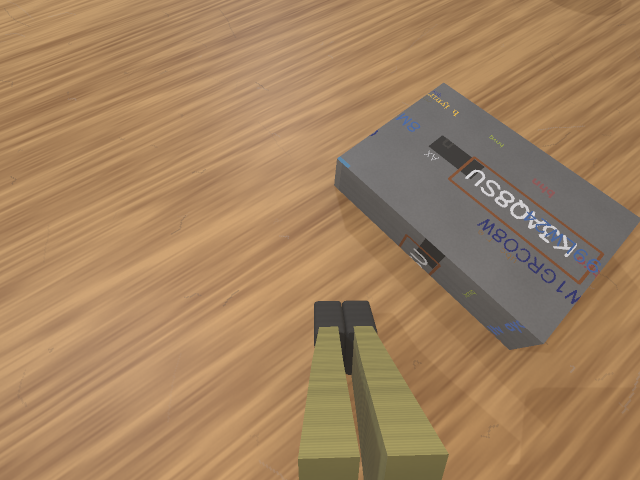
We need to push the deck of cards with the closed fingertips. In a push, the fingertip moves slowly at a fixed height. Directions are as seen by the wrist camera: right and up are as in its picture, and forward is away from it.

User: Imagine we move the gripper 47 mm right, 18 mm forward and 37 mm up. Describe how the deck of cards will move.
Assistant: It slides along with almost no turn.

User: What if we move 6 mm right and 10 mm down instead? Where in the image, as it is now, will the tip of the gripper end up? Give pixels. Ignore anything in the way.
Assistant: [358, 349]

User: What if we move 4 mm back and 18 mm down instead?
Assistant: [341, 378]

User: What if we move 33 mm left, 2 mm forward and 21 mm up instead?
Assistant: [246, 261]

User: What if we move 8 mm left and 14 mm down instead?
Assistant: [317, 360]
